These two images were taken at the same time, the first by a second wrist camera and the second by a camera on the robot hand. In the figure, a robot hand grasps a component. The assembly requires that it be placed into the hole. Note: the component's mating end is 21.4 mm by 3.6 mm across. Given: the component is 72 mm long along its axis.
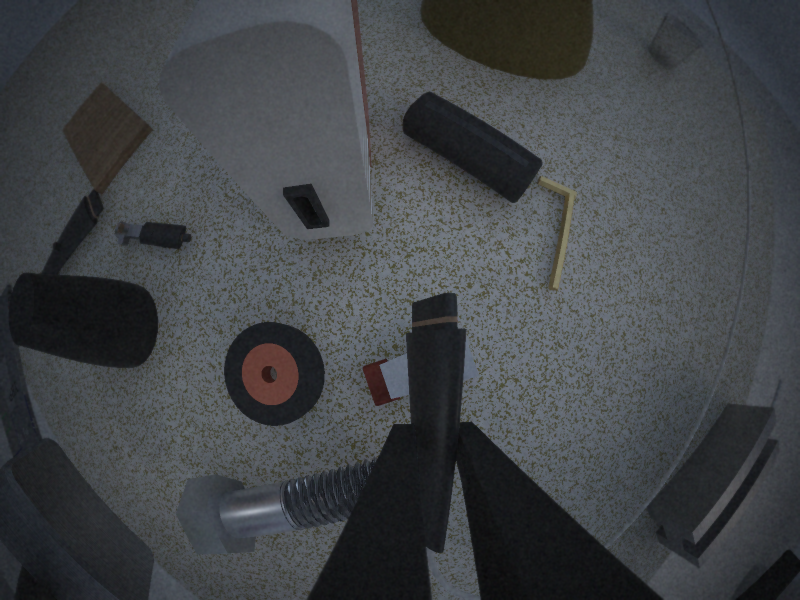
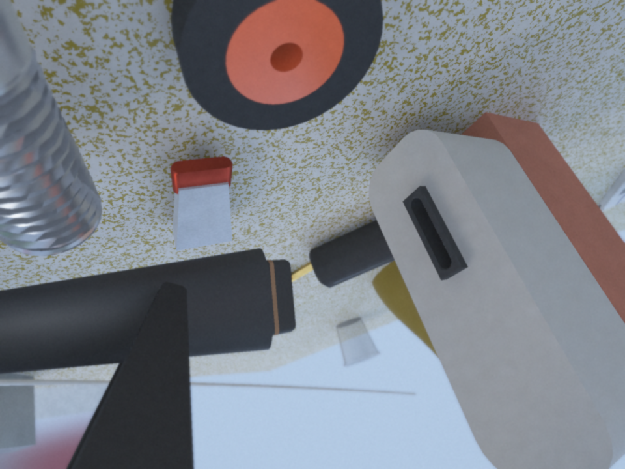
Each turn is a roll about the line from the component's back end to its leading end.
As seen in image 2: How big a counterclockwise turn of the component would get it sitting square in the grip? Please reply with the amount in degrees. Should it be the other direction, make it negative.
22

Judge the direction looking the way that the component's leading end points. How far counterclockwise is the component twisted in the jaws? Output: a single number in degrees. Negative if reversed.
-22

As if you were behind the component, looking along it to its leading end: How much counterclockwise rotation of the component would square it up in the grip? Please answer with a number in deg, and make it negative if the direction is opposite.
22

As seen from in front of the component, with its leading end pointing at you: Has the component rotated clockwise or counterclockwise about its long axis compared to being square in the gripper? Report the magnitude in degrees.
counterclockwise, 22°
